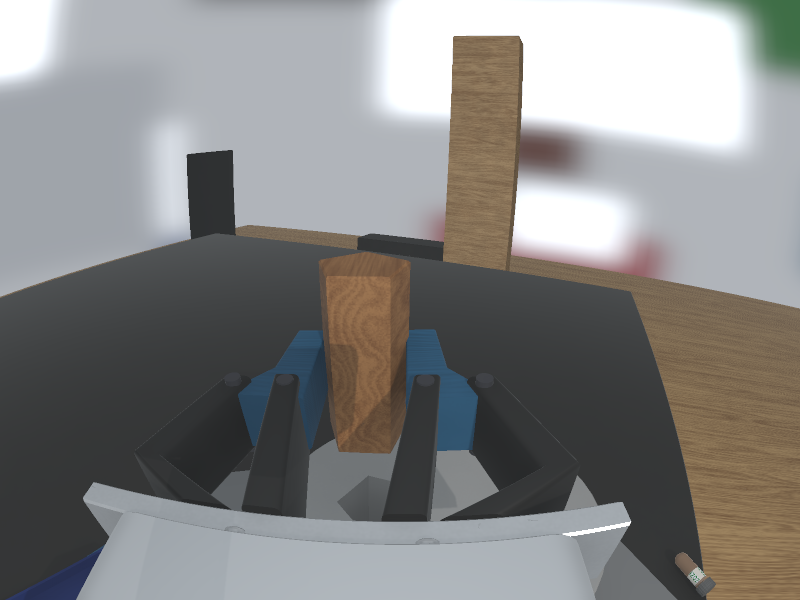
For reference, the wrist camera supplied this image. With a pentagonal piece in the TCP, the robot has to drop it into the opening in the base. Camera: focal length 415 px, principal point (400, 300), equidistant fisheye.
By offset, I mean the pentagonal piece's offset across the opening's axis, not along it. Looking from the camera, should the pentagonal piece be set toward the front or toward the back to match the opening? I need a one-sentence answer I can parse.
It should be set toward the front.
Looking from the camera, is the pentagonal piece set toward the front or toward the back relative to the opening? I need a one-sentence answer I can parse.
It is set toward the back.
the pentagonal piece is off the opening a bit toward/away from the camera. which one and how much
away, 5.4 mm
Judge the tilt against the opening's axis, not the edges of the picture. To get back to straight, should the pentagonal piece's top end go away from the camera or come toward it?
Away
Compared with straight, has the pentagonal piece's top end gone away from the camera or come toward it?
Toward
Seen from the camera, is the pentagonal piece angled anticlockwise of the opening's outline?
No
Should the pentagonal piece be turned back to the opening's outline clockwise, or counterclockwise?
counterclockwise
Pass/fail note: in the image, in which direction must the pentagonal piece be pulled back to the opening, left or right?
Right
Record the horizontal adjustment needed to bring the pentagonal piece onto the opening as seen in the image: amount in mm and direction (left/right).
4.6 mm right
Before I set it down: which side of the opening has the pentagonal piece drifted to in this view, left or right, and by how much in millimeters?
Left, 4.6 millimeters
